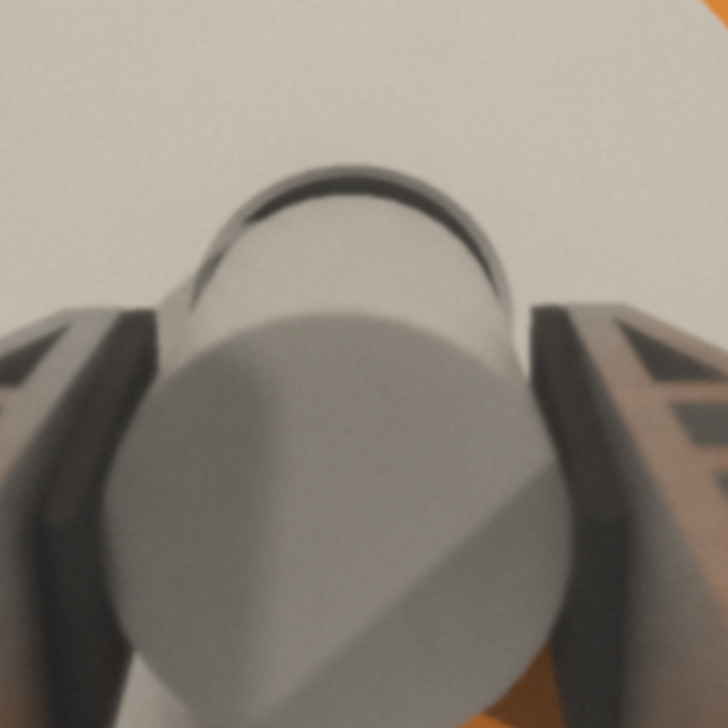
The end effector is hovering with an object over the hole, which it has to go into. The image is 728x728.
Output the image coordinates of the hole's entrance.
(351, 327)

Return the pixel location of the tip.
(349, 349)

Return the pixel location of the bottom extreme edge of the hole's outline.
(350, 471)

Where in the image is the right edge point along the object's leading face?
(504, 350)

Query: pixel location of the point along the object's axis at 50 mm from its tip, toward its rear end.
(336, 534)

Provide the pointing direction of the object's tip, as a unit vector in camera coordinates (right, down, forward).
[0.03, -0.22, 0.98]

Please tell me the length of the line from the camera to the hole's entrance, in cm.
15.6 cm

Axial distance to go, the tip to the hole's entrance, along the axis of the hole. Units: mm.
Hard to tell from nearly end-on: probably 4 to 21 mm. A look from the side would settle it.

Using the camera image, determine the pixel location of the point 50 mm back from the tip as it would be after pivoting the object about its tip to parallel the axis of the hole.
(334, 534)

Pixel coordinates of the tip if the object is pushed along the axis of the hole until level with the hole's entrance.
(350, 327)

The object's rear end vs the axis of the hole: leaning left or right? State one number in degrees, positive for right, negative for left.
0

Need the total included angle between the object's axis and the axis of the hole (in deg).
0°
